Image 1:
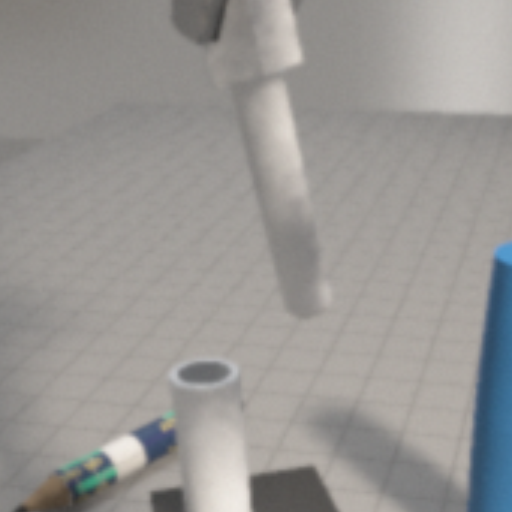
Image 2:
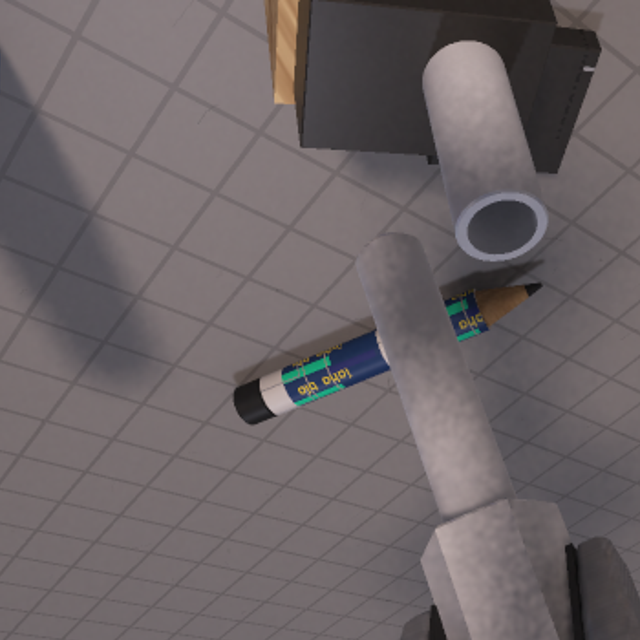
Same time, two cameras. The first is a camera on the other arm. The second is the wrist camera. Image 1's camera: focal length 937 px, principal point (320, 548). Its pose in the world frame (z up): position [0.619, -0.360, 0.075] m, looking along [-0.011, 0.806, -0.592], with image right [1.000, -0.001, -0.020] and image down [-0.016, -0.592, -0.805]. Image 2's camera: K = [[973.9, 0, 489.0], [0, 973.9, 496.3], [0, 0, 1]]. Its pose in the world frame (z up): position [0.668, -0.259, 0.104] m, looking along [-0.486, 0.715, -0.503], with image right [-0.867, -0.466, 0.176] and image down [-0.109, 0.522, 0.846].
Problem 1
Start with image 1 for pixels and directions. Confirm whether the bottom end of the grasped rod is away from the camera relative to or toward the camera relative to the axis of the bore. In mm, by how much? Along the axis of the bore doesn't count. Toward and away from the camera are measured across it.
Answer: toward, 4 mm
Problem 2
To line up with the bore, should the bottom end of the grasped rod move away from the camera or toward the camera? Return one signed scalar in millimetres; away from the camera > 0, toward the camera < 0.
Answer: 4
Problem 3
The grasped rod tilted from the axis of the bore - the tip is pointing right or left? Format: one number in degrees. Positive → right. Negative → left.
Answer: 11
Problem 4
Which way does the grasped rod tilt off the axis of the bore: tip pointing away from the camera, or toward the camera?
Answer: toward
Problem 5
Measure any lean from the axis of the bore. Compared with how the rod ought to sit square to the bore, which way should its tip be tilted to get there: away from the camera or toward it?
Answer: Away from the camera
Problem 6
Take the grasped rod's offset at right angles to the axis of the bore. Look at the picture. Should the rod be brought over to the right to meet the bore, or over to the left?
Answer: left
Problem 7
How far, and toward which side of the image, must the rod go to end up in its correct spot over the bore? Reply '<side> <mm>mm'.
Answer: left 24mm
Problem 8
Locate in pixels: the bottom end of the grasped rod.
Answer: (309, 313)
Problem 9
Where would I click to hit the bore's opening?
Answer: (204, 372)
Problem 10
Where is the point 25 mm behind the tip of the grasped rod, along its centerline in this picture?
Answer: (282, 194)
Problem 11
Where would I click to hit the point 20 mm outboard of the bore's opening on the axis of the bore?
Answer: (195, 286)
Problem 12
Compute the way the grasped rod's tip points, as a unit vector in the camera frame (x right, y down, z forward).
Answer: [0.22, 0.82, 0.54]
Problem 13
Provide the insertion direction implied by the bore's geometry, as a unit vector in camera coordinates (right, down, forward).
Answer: [0.02, 0.81, 0.59]
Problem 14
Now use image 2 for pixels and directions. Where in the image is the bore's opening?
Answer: (502, 228)
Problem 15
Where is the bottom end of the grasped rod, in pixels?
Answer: (386, 247)
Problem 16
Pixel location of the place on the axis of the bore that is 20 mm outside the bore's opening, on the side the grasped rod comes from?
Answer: (525, 317)
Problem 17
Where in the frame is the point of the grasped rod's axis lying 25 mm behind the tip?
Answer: (436, 388)
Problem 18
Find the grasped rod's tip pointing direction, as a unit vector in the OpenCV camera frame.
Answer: [-0.32, -0.88, 0.36]
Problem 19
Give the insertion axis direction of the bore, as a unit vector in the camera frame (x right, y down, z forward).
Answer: [-0.18, -0.85, 0.50]
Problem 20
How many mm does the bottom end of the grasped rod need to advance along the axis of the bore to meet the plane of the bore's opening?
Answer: 14 mm
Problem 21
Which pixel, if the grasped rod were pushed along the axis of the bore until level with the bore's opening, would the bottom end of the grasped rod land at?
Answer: (375, 181)
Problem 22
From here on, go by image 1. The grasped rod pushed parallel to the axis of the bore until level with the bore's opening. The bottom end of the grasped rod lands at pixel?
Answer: (311, 374)
